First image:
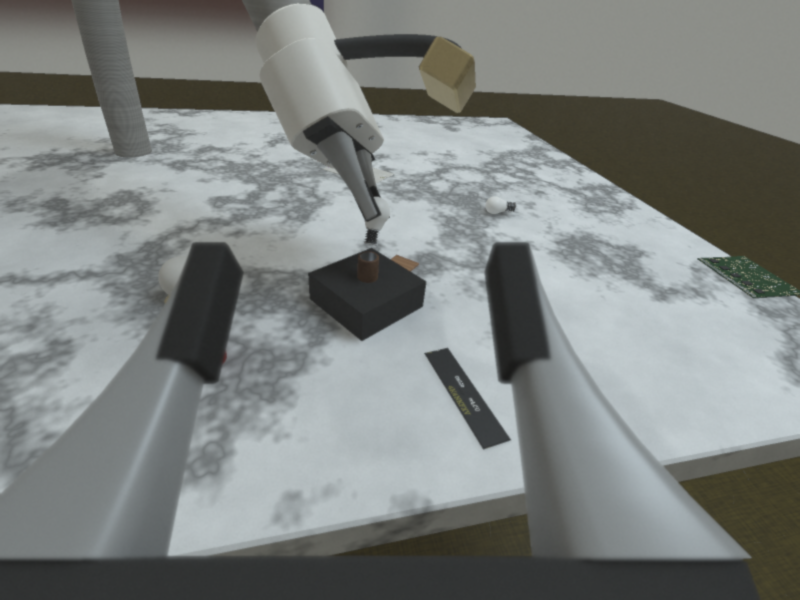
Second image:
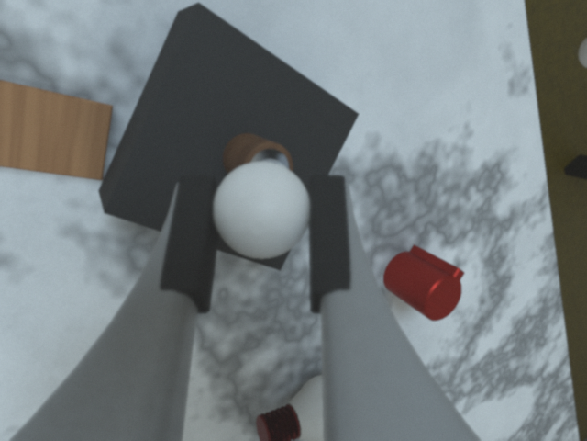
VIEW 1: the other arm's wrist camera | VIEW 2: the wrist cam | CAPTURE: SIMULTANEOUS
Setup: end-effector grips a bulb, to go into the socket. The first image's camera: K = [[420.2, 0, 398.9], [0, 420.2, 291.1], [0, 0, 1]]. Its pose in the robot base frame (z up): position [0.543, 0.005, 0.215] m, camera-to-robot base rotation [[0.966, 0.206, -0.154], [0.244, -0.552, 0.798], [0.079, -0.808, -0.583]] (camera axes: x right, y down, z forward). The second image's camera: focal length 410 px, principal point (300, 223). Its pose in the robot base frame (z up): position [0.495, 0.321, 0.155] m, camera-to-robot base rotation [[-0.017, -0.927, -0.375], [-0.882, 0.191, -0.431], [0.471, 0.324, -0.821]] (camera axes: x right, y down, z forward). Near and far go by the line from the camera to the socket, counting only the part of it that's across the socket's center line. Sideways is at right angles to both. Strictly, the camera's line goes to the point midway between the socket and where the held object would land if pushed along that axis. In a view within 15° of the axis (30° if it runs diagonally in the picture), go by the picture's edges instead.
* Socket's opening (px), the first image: (368, 256)
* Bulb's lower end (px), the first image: (370, 244)
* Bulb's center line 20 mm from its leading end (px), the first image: (375, 218)
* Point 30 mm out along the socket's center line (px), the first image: (370, 221)
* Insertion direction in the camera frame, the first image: [-0.08, 0.81, 0.58]
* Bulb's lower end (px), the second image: (270, 179)
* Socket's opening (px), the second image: (269, 170)
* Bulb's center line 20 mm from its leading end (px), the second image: (264, 202)
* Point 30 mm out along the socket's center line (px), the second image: (320, 197)
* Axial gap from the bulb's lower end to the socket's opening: 8.9 mm
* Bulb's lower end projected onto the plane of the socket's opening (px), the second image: (257, 172)
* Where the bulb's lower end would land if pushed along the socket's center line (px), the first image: (369, 254)
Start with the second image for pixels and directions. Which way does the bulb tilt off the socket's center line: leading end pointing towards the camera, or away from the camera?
Away
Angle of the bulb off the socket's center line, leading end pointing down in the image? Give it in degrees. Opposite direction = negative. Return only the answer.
-15
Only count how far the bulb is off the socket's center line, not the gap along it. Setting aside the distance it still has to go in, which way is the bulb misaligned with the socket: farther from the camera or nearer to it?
Nearer
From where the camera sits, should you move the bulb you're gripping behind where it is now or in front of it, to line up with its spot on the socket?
Behind
